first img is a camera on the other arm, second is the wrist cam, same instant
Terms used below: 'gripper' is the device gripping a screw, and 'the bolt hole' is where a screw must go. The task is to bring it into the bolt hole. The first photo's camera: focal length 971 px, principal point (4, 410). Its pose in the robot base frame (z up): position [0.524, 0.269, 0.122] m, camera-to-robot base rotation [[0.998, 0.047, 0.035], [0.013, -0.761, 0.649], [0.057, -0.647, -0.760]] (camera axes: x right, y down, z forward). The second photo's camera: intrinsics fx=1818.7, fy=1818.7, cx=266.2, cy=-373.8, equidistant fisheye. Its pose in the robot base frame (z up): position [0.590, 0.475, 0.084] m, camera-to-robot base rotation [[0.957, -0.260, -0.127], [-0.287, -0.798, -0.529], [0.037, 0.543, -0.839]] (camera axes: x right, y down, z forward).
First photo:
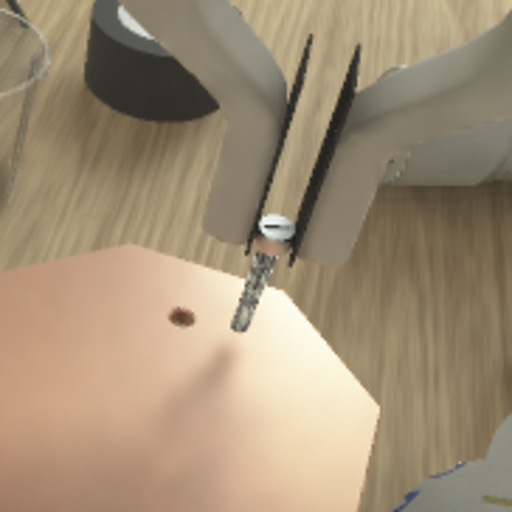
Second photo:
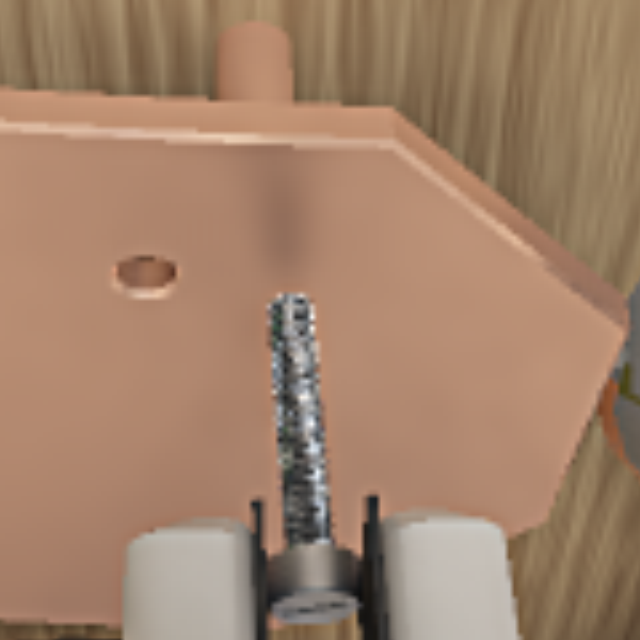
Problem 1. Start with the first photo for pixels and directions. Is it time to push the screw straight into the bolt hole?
Not yet. Tilt the screw's tail end 4 degrees away from the camera, pivoting on its tip. Move the screw 9.2 mm left and 0.5 mm away from the camera. Then slide it straight in.
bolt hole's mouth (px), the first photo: (181, 317)
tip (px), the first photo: (239, 327)
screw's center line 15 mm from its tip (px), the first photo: (264, 260)
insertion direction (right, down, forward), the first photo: [-0.06, 0.65, 0.76]
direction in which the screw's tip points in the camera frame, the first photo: [-0.06, 0.59, 0.80]
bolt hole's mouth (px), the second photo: (145, 278)
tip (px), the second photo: (289, 303)
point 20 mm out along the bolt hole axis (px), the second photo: (143, 548)
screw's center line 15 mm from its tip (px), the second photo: (306, 510)
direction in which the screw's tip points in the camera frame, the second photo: [-0.06, -0.60, 0.80]
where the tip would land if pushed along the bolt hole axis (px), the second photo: (288, 282)
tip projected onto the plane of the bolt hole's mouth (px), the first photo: (236, 334)
